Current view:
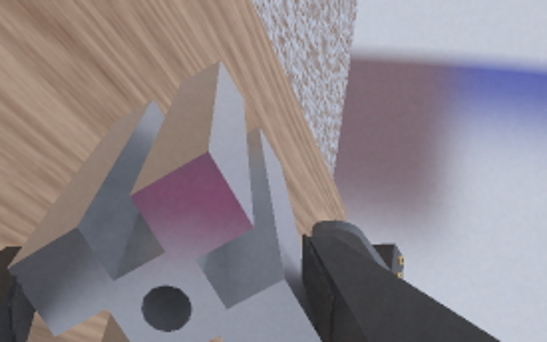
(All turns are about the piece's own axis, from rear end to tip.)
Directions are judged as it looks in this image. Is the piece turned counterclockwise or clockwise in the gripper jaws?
Counterclockwise
